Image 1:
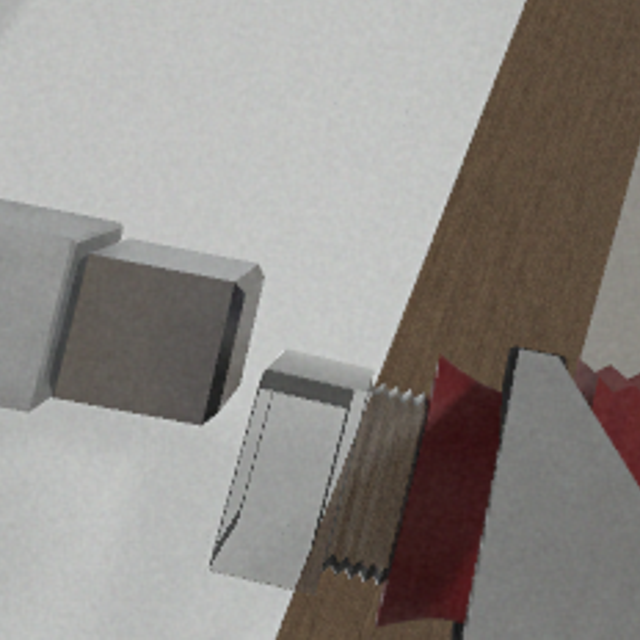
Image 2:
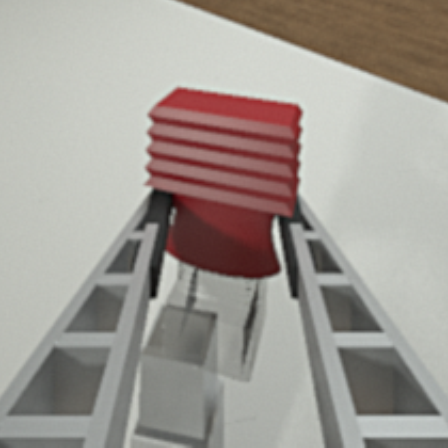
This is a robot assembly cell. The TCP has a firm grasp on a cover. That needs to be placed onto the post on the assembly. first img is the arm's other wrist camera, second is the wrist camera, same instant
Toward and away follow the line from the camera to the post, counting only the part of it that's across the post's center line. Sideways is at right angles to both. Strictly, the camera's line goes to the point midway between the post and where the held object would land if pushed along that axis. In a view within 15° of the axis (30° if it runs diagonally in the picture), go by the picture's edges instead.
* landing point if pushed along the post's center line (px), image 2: [216, 351]
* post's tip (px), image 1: [242, 341]
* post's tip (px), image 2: [180, 327]
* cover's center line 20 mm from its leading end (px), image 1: [380, 480]
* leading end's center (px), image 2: [216, 333]
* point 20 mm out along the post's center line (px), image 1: [368, 365]
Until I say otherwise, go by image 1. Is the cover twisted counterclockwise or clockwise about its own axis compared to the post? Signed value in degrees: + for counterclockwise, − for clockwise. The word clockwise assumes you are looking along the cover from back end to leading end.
-4.7
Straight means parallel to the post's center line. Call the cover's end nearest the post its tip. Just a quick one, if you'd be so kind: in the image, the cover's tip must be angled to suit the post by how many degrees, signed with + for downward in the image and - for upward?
+2.3°
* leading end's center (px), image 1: [250, 449]
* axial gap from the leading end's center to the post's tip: 5.5 mm
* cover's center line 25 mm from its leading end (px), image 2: [220, 252]
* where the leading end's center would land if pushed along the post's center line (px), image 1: [213, 443]
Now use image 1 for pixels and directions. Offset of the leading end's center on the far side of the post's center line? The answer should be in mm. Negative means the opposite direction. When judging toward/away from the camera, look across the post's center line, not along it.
-2.9
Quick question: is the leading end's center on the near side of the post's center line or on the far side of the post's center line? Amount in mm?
near side, 2.9 mm
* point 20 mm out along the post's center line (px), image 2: [181, 266]
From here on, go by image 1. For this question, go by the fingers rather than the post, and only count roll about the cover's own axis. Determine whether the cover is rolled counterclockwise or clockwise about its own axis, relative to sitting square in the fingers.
clockwise
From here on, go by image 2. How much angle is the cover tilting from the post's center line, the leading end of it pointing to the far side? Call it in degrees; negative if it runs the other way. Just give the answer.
0.6
